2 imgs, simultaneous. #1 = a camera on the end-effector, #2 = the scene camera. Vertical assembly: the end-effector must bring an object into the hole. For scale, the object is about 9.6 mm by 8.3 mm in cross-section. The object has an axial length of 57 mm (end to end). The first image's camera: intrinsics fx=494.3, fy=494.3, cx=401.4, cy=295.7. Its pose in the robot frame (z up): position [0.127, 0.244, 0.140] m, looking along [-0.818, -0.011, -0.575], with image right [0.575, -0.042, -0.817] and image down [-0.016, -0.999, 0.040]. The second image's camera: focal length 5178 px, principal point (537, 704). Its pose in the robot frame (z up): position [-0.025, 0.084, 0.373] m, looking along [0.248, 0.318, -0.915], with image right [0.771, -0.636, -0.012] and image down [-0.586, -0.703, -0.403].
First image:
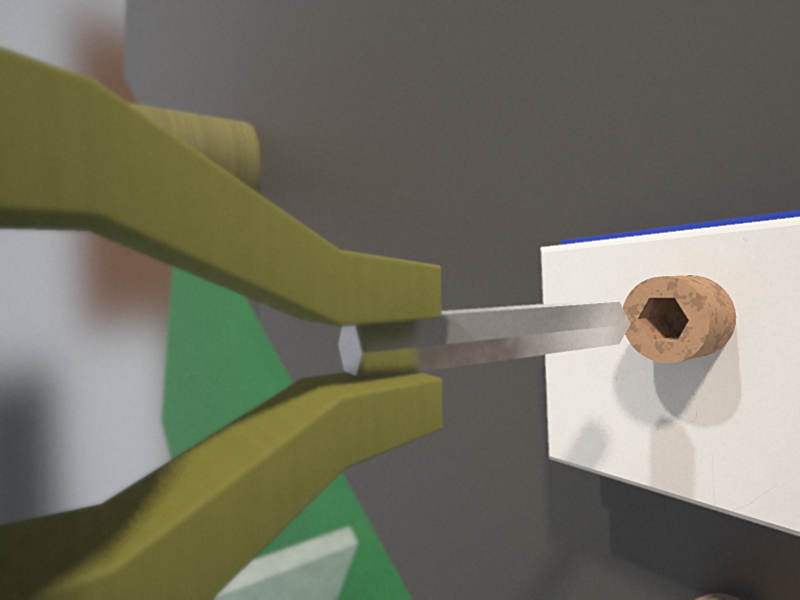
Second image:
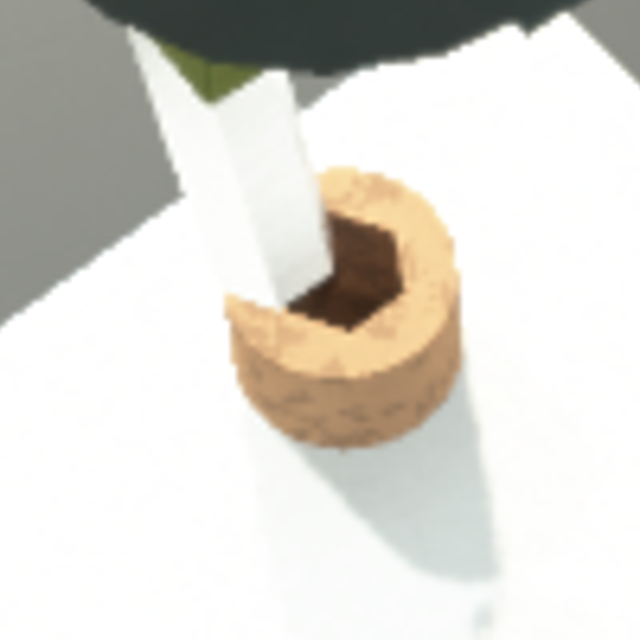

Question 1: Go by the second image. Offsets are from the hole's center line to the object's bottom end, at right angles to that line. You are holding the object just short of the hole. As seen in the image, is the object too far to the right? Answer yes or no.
No
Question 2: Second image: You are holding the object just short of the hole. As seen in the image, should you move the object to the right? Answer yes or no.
Yes
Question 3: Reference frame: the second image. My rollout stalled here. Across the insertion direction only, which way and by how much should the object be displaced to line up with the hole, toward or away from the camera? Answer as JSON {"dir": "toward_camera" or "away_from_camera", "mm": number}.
{"dir": "away_from_camera", "mm": 2.9}
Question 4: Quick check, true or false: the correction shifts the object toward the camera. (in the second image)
False
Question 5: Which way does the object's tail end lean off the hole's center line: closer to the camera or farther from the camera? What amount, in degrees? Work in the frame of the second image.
closer, 3 degrees
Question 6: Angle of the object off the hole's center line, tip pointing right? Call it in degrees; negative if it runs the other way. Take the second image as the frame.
5
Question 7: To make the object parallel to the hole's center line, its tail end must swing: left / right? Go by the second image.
right
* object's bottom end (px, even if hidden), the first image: (610, 321)
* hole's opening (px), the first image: (662, 319)
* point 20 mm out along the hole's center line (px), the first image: (604, 327)
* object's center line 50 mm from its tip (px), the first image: (389, 344)
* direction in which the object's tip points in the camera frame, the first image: [0.87, -0.04, 0.49]
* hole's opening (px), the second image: (339, 271)
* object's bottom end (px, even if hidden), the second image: (272, 252)
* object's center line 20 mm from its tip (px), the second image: (232, 126)
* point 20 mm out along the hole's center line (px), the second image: (326, 133)
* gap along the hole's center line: 9.1 mm
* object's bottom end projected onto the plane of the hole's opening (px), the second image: (280, 313)
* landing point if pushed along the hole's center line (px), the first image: (635, 318)
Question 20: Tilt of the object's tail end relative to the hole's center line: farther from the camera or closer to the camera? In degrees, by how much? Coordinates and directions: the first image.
farther, 5 degrees
